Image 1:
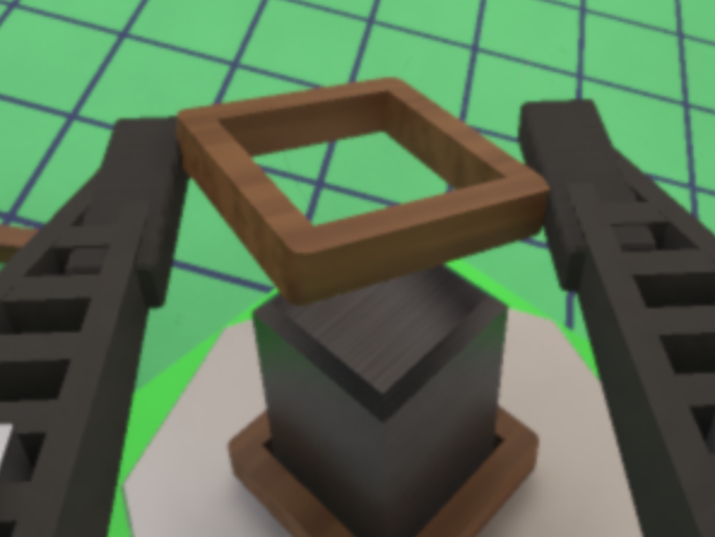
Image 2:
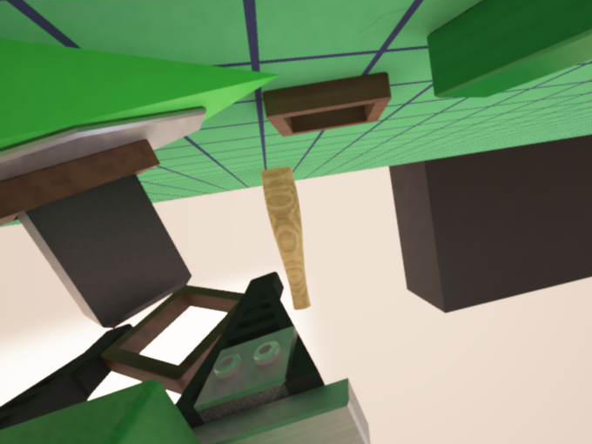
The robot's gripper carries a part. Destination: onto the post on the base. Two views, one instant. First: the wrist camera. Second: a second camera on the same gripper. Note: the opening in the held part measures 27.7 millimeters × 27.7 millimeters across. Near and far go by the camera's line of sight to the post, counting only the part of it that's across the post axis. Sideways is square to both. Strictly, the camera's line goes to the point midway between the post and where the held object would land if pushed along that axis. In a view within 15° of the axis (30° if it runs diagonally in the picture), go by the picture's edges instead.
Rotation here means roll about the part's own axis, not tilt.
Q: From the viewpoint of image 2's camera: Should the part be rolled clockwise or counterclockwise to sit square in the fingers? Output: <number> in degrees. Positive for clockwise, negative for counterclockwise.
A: -29.8
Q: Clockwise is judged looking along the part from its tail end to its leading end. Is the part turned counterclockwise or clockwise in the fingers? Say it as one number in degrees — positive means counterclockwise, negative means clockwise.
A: 29.8
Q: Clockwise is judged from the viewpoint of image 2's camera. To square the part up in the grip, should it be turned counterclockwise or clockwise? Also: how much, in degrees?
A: Counterclockwise, 29.8°
